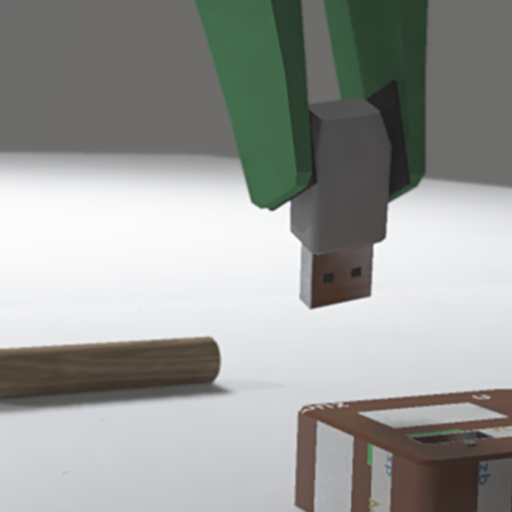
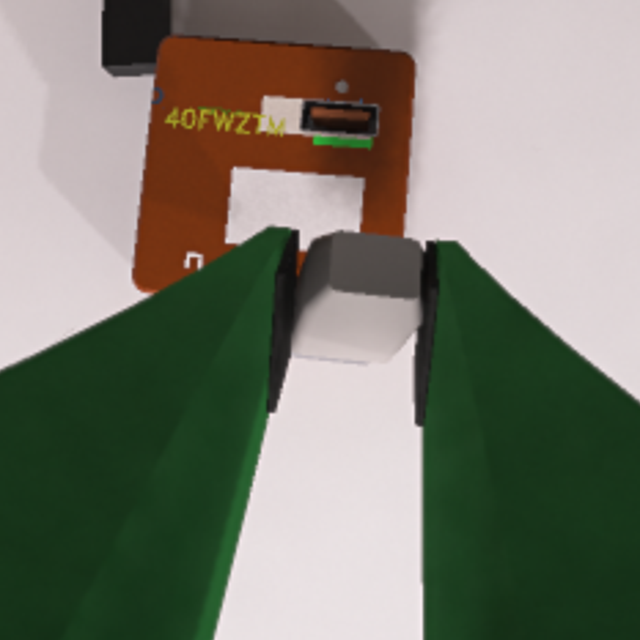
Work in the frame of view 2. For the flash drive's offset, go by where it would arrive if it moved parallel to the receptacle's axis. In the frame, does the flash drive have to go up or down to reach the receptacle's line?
It has to go up in the frame.
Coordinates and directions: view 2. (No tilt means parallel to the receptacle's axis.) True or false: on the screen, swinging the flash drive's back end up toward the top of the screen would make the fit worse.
True
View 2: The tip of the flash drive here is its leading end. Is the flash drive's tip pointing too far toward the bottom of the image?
Yes
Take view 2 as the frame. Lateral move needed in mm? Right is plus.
1.2 mm
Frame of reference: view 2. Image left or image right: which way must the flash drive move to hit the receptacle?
Image right
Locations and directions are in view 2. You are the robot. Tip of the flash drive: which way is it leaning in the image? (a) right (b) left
b
